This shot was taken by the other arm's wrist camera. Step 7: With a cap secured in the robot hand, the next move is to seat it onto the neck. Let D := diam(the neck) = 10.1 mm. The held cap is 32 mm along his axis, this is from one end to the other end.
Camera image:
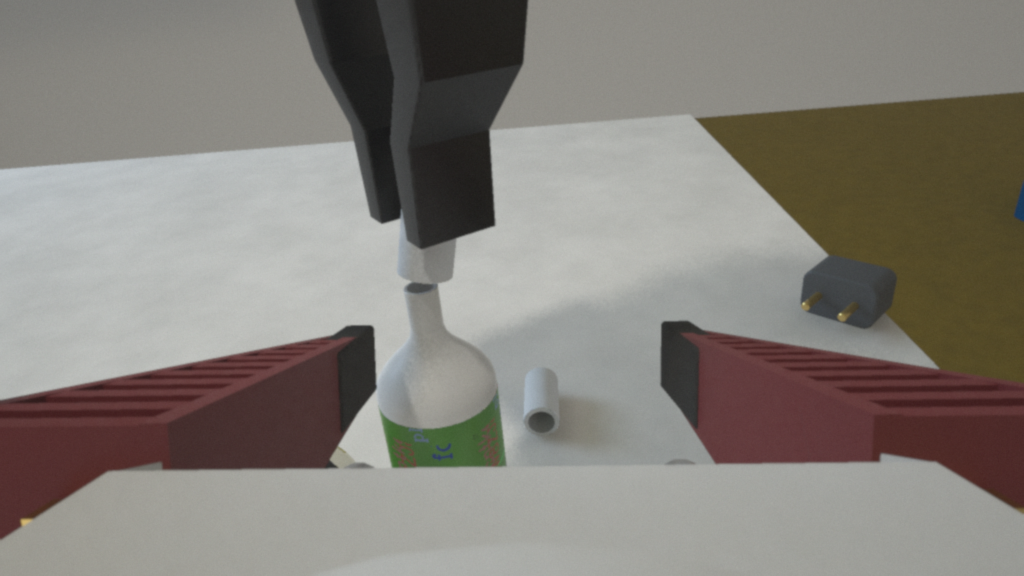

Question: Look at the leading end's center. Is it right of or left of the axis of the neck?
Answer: right
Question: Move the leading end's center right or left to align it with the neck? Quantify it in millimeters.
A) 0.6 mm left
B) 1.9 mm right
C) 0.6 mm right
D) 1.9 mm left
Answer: D
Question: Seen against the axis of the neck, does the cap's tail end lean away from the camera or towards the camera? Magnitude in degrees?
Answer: 5 deg away
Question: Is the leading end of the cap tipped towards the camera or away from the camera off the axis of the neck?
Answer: towards
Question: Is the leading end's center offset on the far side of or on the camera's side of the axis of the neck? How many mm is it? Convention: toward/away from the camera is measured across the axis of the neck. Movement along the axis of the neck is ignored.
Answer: 0.8 mm to the camera's side
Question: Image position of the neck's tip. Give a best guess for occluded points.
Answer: (420, 286)
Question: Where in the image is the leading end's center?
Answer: (425, 274)
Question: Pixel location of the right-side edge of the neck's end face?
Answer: (437, 284)
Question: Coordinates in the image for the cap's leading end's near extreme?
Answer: (427, 284)
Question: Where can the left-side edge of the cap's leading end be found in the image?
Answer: (397, 272)
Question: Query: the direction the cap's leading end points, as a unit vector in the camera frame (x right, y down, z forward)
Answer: [-0.12, 0.93, 0.34]
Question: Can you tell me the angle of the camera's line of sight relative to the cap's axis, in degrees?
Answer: 71
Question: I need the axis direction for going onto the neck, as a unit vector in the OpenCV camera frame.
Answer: [0.09, 0.89, 0.46]
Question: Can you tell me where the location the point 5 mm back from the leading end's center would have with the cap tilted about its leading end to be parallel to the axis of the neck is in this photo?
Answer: (422, 258)
